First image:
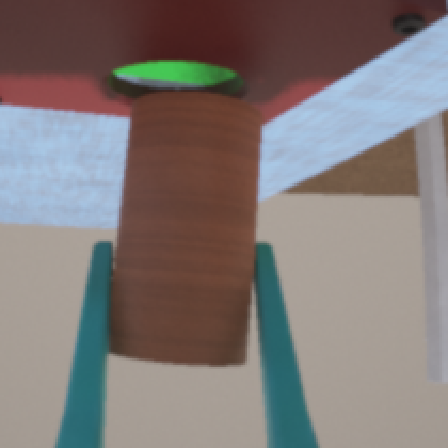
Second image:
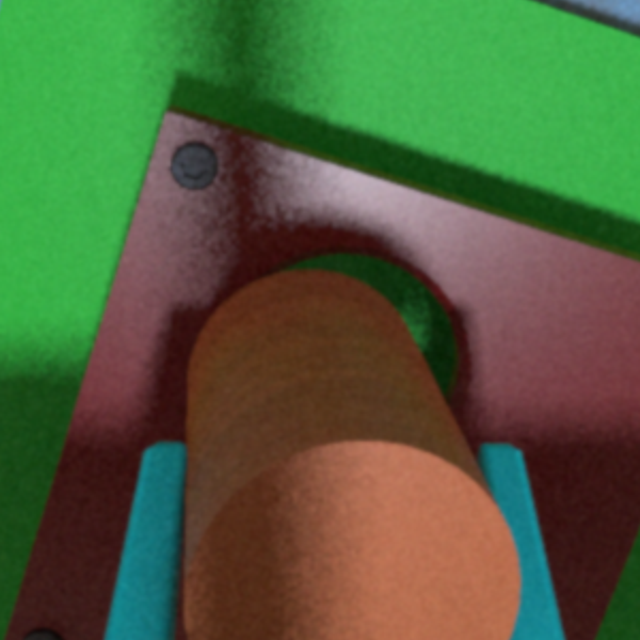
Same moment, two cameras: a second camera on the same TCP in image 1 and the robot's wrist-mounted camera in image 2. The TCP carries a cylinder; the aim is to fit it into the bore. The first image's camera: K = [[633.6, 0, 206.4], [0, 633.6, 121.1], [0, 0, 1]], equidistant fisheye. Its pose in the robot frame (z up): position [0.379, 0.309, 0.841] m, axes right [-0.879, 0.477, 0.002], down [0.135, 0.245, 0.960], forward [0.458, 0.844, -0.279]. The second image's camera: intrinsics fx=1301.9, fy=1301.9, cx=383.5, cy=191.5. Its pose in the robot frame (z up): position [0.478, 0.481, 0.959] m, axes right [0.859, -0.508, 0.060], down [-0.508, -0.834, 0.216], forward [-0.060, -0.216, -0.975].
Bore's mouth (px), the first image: [174, 89]
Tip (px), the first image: [197, 113]
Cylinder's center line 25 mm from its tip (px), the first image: [187, 222]
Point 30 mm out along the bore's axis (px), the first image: [173, 219]
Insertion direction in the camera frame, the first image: [0.00, -0.96, 0.28]
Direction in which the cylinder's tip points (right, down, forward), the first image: [0.08, -0.96, 0.28]
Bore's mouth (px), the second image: [343, 369]
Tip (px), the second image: [305, 381]
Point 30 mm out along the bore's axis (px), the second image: [351, 463]
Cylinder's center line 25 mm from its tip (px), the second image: [323, 461]
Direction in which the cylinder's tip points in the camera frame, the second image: [-0.14, -0.21, 0.97]
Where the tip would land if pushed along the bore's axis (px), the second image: [305, 366]
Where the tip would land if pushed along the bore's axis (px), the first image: [197, 90]
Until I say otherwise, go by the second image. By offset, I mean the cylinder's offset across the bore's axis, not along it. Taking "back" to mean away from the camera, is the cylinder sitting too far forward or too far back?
too far forward
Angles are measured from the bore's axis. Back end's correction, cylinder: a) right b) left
b
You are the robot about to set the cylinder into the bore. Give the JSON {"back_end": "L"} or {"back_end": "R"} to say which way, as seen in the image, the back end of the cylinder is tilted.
{"back_end": "R"}
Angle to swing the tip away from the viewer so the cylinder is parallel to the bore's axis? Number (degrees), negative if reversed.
0
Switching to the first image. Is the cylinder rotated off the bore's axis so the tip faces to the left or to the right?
Right
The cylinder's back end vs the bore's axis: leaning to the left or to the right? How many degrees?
5° left
